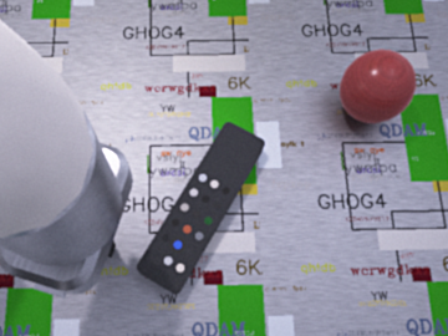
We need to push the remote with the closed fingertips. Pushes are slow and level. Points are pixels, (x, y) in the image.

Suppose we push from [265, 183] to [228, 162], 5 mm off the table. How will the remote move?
It slides, and turns counterclockwise by about 20° (seen from above).
